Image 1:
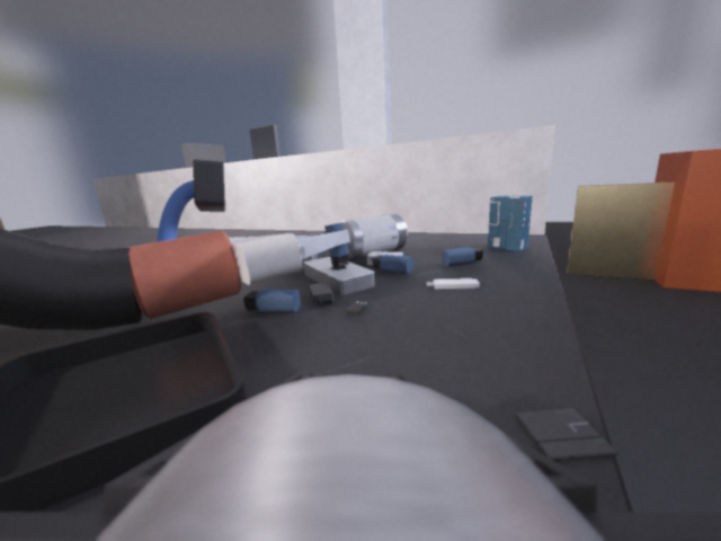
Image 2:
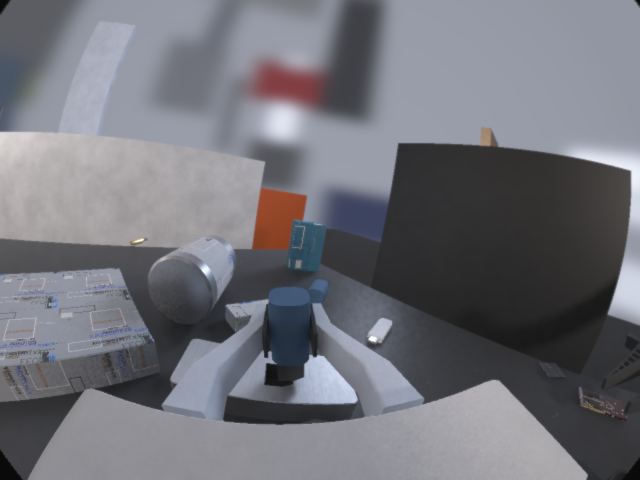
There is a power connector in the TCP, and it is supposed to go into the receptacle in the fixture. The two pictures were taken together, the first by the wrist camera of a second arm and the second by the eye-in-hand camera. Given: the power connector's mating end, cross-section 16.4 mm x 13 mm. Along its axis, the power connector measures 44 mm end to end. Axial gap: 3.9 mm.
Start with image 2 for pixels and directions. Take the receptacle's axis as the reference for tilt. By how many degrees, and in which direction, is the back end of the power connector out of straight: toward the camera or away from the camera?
4°, toward the camera

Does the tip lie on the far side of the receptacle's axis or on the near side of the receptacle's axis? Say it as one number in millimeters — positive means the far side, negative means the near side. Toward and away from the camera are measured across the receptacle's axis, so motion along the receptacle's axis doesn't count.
+1.1

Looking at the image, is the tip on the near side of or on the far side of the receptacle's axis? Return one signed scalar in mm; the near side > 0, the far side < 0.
-1.1

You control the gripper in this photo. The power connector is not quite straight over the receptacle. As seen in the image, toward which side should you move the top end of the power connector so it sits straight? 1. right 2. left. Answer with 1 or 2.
1

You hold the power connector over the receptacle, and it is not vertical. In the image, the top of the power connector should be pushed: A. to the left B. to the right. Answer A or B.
B
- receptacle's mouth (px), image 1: [338, 268]
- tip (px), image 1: [341, 265]
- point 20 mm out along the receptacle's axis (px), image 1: [337, 249]
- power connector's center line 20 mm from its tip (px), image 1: [337, 247]
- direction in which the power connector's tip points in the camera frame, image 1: [0.19, 0.97, 0.18]
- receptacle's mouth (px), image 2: [279, 374]
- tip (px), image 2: [291, 370]
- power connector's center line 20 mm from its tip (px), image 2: [290, 340]
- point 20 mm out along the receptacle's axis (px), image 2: [282, 345]
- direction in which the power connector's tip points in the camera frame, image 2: [-0.04, 0.98, 0.21]
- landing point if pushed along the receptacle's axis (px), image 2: [290, 375]
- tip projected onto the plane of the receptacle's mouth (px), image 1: [341, 269]

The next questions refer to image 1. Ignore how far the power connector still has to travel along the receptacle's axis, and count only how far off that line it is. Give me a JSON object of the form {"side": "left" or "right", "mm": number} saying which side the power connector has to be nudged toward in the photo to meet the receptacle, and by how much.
{"side": "left", "mm": 3.2}
